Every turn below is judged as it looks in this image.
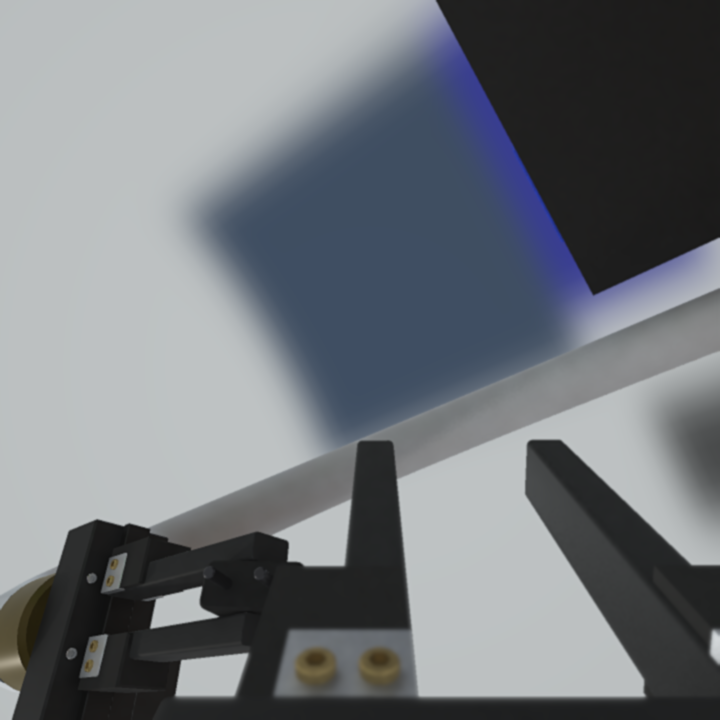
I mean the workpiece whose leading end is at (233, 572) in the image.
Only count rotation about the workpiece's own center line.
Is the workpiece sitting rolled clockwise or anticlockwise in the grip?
clockwise
